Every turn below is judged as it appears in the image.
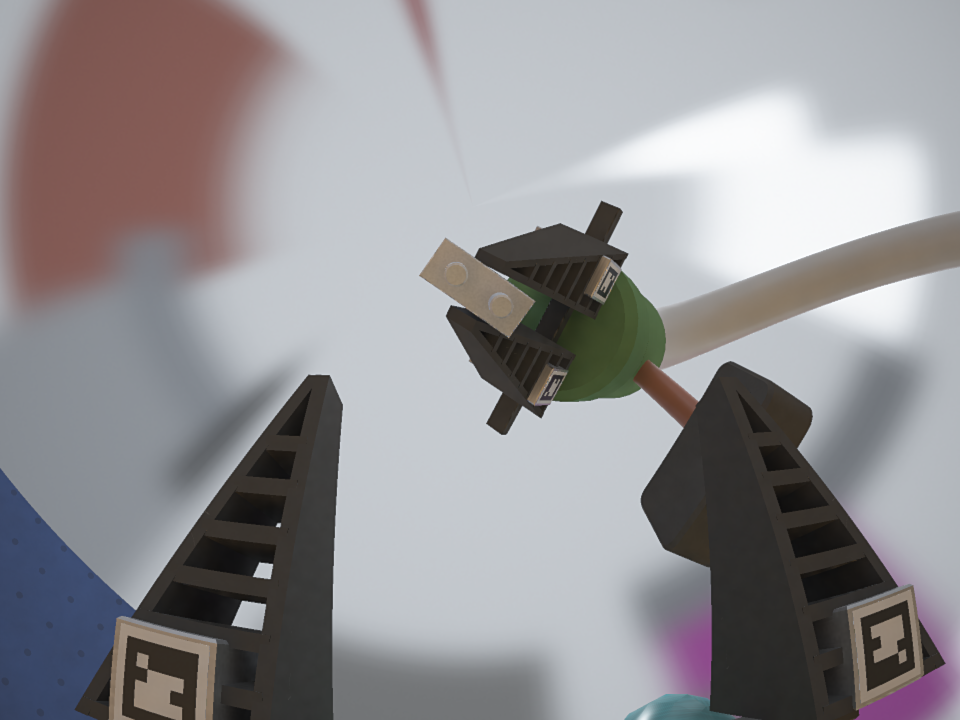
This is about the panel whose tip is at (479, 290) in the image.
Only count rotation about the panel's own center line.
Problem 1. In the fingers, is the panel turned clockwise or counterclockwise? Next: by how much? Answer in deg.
clockwise, 9 degrees
